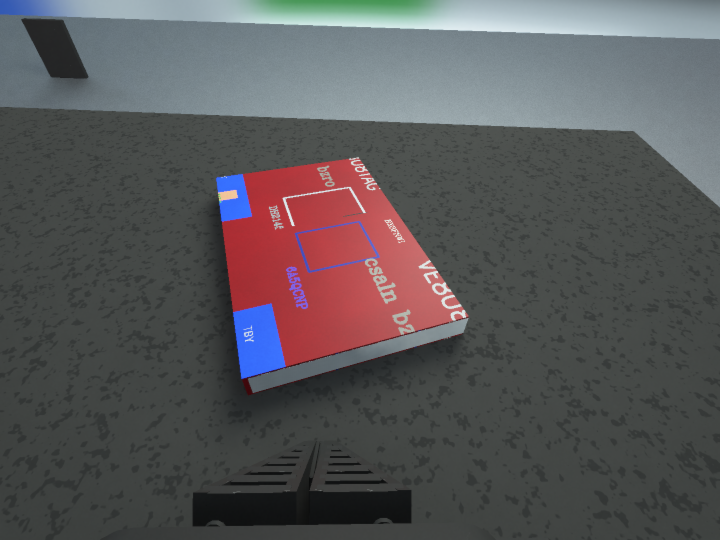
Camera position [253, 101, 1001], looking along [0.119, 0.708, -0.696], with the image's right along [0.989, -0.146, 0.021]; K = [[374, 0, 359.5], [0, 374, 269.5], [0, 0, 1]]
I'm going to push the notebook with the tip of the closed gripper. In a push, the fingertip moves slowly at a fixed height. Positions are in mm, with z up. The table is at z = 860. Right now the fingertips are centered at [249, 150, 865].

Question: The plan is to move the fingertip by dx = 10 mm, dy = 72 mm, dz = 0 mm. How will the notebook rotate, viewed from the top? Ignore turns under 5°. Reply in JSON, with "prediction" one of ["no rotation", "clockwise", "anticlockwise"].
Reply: {"prediction": "no rotation"}

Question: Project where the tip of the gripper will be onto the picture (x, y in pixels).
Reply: [330, 297]

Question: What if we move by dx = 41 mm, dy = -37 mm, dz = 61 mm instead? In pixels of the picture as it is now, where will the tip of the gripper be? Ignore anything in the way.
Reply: [552, 510]

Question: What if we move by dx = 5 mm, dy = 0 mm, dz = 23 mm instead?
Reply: [332, 425]
